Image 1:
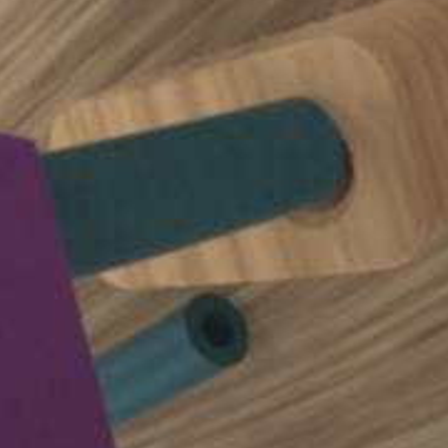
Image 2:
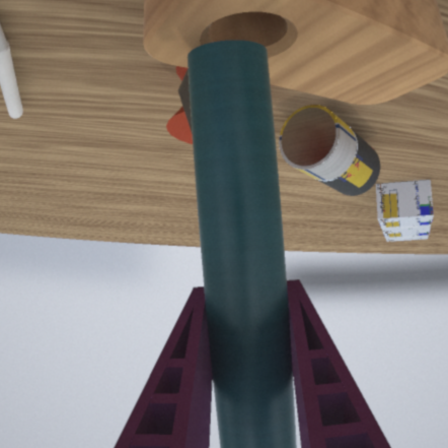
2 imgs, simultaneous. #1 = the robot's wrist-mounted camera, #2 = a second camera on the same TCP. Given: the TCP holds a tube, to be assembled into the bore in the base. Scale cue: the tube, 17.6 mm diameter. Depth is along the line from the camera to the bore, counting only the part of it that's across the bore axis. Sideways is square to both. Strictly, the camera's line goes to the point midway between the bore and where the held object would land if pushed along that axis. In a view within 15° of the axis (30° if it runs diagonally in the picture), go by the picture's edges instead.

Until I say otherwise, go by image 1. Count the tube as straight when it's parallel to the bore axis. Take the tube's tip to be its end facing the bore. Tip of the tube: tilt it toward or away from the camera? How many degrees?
Away, 3.4°
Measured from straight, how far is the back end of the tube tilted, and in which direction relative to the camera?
3.4°, away from the camera
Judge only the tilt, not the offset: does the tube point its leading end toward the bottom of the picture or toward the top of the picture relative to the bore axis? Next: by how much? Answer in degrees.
8.6 degrees down
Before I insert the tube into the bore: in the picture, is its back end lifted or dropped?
Lifted
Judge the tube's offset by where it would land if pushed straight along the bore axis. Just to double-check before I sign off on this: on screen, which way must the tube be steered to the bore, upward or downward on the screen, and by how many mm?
Downward, 1.9 mm
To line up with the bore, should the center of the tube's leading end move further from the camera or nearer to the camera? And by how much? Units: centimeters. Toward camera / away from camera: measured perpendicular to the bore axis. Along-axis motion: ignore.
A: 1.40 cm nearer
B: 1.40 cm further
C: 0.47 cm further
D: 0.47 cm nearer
C
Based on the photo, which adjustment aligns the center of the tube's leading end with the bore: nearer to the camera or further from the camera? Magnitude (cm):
0.47 cm further
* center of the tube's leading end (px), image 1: [300, 151]
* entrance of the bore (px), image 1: [299, 165]
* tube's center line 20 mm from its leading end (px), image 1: [203, 179]
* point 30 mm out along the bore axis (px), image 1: [172, 232]
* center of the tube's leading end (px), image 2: [227, 54]
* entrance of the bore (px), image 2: [248, 38]
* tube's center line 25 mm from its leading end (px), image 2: [236, 166]
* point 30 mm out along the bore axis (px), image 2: [260, 168]
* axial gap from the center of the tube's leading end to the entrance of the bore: 0.36 cm
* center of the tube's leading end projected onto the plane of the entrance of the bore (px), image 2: [226, 40]
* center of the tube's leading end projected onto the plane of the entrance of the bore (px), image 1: [314, 144]
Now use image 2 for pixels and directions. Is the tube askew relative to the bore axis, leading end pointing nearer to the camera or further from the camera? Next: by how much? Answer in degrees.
9.3 degrees nearer
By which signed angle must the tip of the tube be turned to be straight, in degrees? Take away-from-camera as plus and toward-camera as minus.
+9.3°
